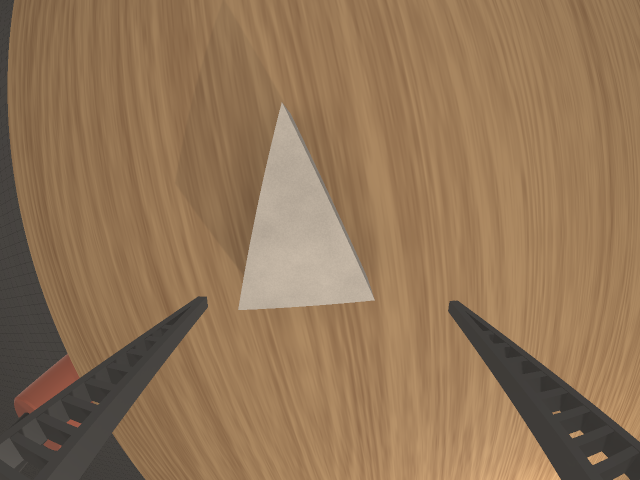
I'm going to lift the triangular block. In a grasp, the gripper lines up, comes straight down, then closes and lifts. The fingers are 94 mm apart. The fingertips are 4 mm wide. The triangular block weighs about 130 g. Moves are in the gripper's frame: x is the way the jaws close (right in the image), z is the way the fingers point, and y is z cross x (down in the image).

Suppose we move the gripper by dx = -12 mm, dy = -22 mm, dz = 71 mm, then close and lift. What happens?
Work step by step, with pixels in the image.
Open fingertips: (229, 217) and (390, 219)
Their height above the table: 14 mm
Way in: clear.
The fingers overlap it by 23 mm from their tips.
Width at the pads: 44 mm
Once gripped, the pads press on it about 20° from head-on.
Weight: about 130 g
Center of mass: (300, 235), 9 mm horizontally from the middle of where it's gripped
The pads can hold that.
Answer: It's held firmly, and lifts cleanly.

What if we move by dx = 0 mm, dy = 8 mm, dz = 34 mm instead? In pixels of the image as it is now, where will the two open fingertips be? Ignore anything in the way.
(232, 288) and (422, 292)

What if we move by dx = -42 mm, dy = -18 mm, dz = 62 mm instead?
(177, 226) and (338, 228)
